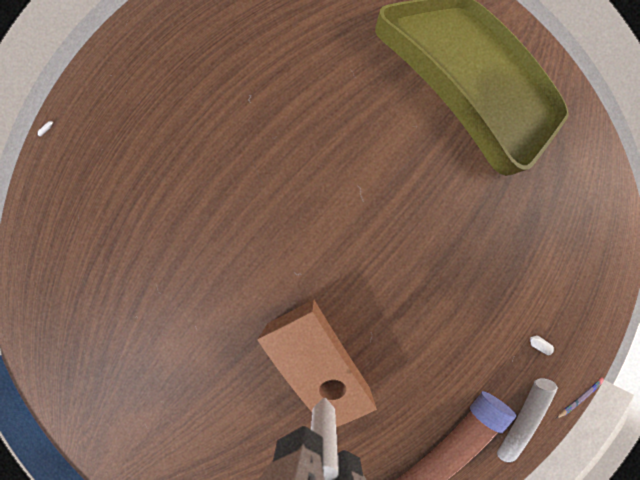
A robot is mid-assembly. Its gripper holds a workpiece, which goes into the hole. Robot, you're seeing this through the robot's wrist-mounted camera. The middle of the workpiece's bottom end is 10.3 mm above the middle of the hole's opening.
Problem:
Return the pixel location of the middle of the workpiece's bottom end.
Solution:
(324, 399)
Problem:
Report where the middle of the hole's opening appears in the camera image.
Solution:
(332, 390)
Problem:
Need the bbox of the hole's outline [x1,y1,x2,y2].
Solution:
[319, 379, 346, 400]
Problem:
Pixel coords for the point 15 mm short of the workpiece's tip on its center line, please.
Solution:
(323, 422)
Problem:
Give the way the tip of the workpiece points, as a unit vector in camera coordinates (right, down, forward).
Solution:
[0.02, 0.02, 1.00]
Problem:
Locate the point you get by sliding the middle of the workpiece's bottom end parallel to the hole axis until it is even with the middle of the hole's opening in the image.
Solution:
(323, 386)
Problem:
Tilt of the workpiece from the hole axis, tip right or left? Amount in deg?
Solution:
right, 1.3°
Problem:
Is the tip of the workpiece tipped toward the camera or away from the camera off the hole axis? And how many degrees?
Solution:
away, 1.5°
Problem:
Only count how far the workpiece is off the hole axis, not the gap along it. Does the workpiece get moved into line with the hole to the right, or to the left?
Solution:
right
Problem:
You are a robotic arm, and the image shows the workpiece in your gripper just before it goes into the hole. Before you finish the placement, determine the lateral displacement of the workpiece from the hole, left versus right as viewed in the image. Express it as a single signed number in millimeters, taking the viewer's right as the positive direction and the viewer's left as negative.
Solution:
-4.0 mm
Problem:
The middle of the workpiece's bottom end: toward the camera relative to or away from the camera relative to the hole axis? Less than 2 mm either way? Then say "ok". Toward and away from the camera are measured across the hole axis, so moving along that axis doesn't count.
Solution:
toward
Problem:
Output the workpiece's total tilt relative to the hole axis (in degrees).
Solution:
2.0°
